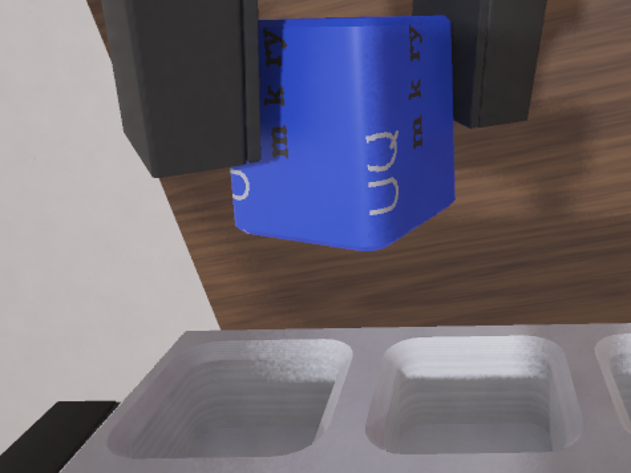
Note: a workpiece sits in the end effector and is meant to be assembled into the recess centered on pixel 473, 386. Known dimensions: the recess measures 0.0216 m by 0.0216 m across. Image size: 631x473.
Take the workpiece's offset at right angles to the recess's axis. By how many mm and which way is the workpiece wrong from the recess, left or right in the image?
15 mm left

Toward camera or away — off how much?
2 mm away from the camera.

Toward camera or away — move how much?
2 mm toward the camera.

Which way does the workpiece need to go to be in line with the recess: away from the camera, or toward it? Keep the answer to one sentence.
It needs to go toward the camera.
